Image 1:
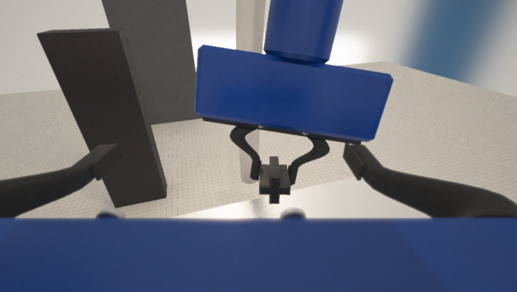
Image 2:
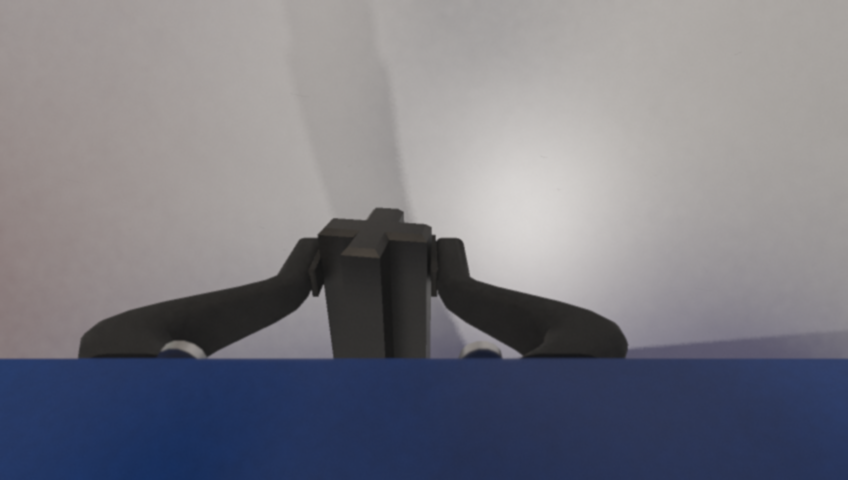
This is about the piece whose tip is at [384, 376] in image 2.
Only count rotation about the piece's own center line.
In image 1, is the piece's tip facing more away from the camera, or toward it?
Toward
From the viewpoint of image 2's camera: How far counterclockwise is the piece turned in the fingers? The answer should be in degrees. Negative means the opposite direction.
-8.6
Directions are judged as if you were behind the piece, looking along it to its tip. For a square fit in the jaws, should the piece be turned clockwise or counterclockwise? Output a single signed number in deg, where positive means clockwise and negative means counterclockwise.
-8.6
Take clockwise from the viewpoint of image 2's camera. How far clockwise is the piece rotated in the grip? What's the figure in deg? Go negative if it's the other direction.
8.6
